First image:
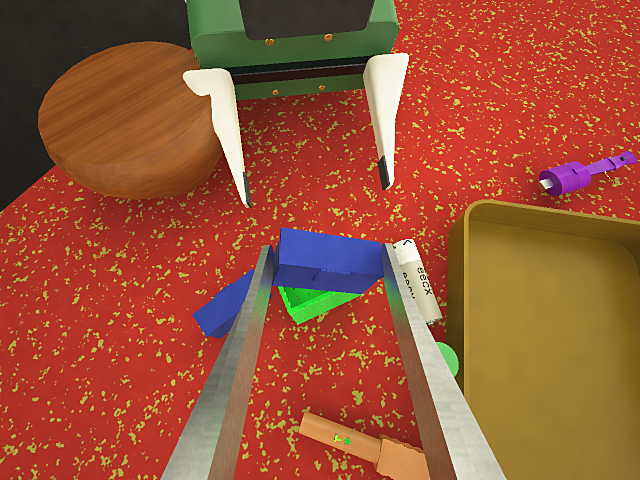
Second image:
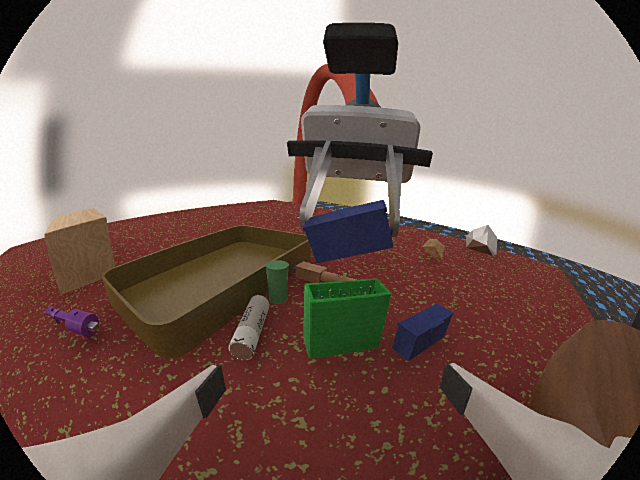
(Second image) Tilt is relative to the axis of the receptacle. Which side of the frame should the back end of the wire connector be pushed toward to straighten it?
Right
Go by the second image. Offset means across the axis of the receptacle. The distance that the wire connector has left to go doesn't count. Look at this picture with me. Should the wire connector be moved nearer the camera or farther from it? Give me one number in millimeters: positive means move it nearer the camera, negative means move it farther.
+4 mm
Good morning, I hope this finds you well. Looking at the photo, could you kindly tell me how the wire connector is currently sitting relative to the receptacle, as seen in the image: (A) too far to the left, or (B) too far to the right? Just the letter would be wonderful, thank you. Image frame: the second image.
B
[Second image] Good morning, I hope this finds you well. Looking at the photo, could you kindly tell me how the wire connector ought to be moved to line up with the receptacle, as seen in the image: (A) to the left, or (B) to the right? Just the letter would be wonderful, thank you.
A
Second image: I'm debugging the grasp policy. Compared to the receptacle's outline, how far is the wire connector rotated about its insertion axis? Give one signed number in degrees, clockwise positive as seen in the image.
24°
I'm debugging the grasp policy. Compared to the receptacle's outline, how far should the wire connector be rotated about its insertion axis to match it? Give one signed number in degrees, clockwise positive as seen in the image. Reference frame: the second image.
-24°
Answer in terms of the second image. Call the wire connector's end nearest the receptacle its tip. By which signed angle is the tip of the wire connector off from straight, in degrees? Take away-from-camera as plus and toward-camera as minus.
+8°
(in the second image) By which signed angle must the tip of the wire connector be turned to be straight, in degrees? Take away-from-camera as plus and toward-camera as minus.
-8°
